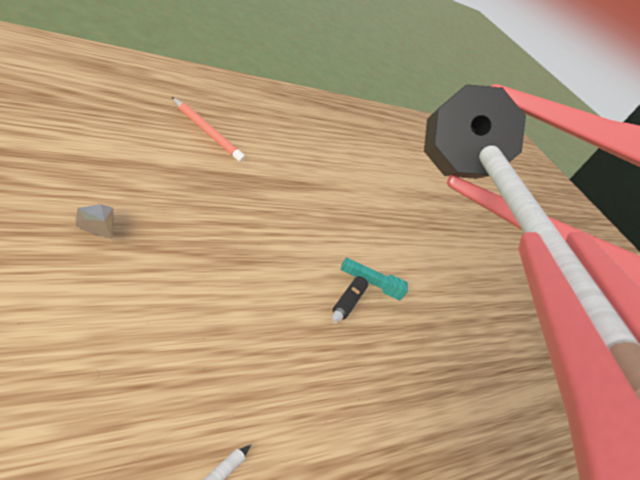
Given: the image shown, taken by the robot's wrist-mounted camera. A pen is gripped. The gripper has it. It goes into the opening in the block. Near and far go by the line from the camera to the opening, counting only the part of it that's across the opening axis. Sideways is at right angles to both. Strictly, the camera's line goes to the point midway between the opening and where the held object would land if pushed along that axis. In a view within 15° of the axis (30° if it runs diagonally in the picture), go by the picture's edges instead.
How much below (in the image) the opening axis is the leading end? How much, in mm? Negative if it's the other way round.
8.9
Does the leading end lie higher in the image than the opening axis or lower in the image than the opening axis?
Lower
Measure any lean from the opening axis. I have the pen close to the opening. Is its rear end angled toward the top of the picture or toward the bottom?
Bottom
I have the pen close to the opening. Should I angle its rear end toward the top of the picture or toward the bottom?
Top
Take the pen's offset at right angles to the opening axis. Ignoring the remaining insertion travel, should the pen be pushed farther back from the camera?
Yes.
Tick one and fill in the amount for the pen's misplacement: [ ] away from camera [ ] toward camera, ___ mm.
Toward camera, 4.5 mm
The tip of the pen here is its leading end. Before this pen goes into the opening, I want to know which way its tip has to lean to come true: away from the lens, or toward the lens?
Toward the lens
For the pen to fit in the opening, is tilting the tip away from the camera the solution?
No
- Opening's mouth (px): (481, 125)
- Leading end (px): (483, 146)
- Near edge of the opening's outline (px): (471, 130)
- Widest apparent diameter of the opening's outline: 21 px
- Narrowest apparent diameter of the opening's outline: 21 px
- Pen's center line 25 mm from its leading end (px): (498, 168)
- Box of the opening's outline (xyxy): [470, 114, 491, 135]
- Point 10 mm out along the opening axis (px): (487, 121)
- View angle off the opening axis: 18 degrees
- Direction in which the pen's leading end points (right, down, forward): [0.03, -0.53, 0.85]
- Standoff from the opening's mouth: 5.7 mm
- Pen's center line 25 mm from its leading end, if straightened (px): (501, 138)
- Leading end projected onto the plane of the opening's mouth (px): (480, 147)
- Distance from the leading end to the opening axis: 10.0 mm
